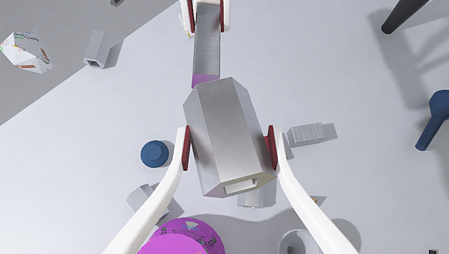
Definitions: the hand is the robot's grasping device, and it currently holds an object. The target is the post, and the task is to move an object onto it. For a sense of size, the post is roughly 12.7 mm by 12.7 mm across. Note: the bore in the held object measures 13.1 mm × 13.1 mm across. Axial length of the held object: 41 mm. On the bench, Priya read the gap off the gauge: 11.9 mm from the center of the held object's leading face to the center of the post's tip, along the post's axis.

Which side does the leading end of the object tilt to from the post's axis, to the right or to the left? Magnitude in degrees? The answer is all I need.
Left, 14.3°
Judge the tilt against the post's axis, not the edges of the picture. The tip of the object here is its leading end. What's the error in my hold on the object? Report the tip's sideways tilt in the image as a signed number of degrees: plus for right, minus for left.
-14.3°
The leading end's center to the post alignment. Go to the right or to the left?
Left
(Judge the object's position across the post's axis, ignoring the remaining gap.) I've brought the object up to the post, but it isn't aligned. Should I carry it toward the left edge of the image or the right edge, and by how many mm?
The left edge, 4.7 mm
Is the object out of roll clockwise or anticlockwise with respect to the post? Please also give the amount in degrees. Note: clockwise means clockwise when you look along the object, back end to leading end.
Anticlockwise, 10.1°
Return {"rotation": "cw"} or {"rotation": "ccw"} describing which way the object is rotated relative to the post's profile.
{"rotation": "ccw"}
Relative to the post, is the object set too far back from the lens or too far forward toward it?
Too far forward toward the lens, 6.3 mm.
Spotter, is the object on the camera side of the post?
Yes
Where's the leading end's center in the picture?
(215, 96)
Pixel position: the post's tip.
(205, 82)
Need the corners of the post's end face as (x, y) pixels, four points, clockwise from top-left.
(192, 73), (220, 75), (216, 90), (191, 88)
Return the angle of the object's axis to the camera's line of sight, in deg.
58.8°
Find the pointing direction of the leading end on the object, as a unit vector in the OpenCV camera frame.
[-0.25, -0.87, 0.42]
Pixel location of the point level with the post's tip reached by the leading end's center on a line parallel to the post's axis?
(215, 74)
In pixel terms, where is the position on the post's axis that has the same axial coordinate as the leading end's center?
(204, 103)
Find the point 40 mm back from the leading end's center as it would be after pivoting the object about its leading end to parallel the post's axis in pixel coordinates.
(213, 187)
